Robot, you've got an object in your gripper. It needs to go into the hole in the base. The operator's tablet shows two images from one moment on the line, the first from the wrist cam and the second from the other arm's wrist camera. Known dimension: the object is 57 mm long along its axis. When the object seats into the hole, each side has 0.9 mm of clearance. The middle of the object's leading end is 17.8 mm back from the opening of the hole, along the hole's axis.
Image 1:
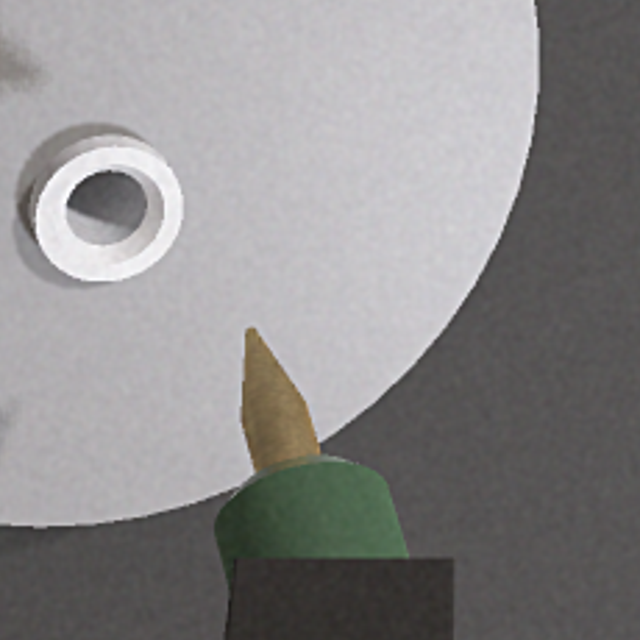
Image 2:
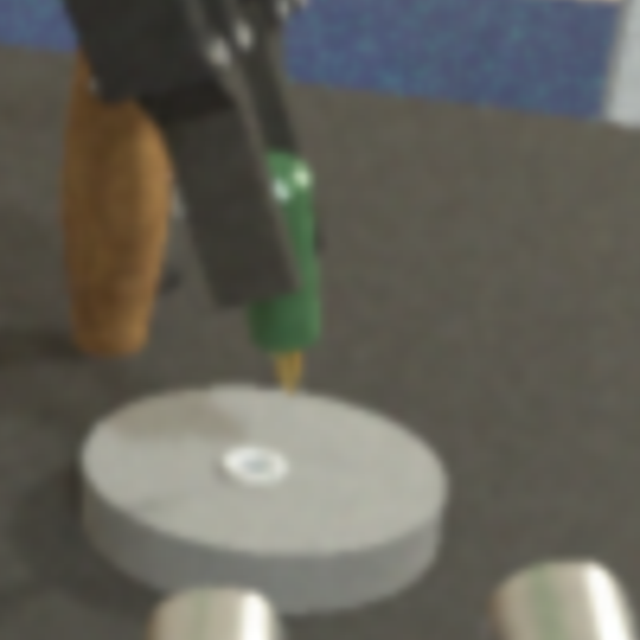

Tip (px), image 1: (250, 330)
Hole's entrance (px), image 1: (110, 215)
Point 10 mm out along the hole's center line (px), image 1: (141, 276)
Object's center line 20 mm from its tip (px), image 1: (308, 534)
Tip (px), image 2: (290, 396)
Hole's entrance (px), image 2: (254, 462)
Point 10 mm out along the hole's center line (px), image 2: (258, 420)
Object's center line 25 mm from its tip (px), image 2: (282, 303)
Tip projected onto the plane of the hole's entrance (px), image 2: (282, 472)
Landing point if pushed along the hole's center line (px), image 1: (188, 219)
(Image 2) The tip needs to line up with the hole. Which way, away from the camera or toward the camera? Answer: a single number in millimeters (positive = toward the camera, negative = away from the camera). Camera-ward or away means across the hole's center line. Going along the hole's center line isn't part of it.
-3.3
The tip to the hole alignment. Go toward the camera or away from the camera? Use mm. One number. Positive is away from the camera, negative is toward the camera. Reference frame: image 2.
+3.3
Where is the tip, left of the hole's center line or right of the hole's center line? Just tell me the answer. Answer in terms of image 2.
Right
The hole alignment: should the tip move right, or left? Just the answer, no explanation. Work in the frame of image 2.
Left
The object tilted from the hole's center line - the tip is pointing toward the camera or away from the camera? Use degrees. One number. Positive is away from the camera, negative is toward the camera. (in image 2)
+19
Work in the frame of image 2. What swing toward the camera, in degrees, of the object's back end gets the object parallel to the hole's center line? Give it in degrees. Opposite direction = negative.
-19
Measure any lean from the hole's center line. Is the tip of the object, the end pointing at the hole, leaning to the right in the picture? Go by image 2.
Yes
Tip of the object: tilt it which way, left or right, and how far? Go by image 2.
9° to the left
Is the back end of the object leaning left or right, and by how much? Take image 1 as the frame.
Left, 11°
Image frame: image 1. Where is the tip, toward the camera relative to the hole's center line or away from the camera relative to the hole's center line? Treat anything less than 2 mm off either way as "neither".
Away
